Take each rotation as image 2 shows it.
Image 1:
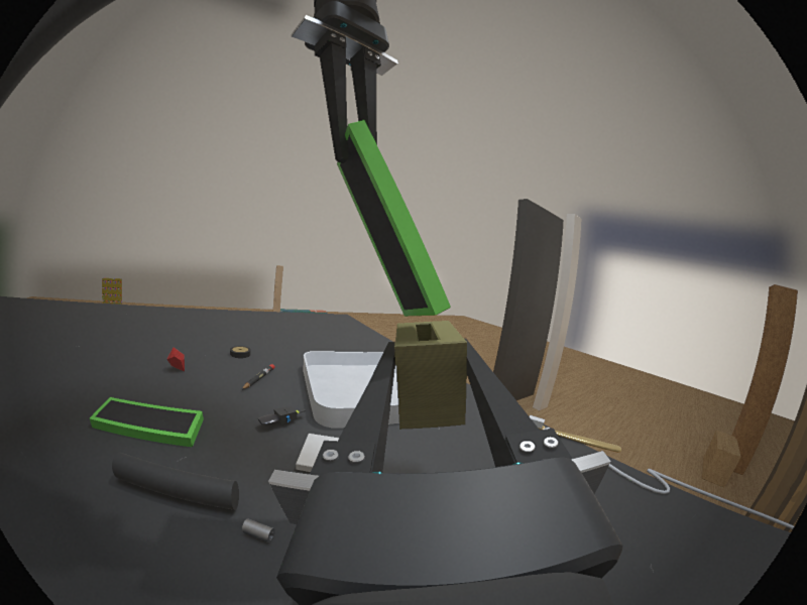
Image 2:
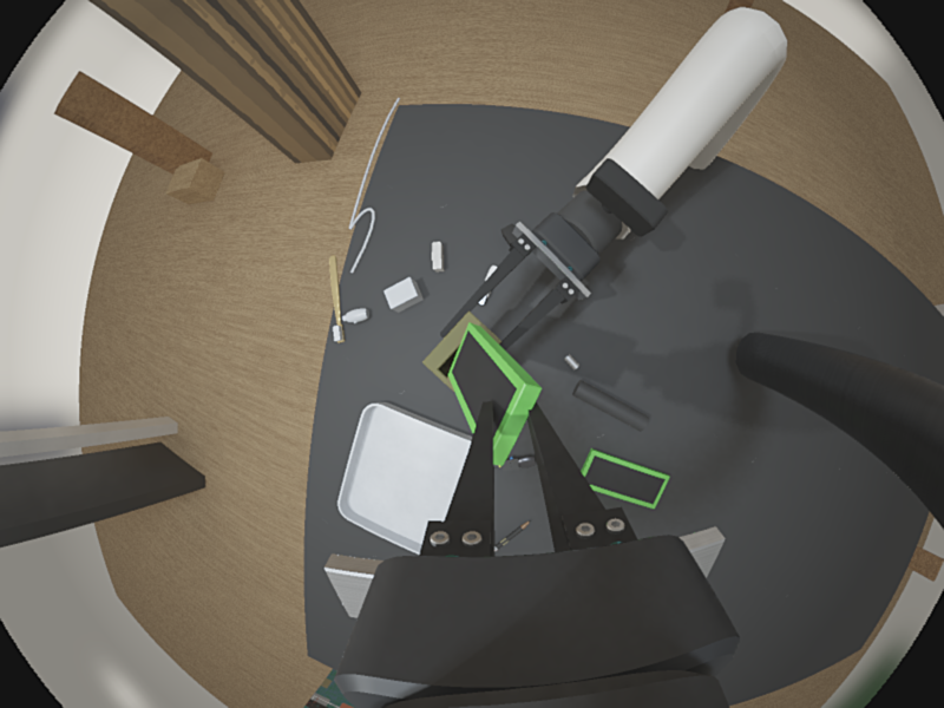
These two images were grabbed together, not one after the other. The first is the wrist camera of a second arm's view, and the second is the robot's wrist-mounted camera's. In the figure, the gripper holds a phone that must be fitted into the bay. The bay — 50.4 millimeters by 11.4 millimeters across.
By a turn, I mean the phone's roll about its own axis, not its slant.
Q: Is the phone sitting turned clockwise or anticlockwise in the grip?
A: clockwise
